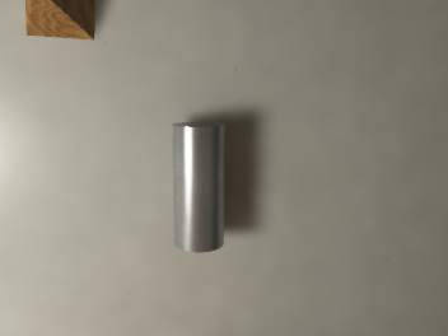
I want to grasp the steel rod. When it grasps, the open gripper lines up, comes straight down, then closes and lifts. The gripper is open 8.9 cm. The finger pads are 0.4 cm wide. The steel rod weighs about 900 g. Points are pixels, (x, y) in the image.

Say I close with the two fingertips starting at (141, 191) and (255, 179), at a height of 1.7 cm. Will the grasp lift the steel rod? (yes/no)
yes
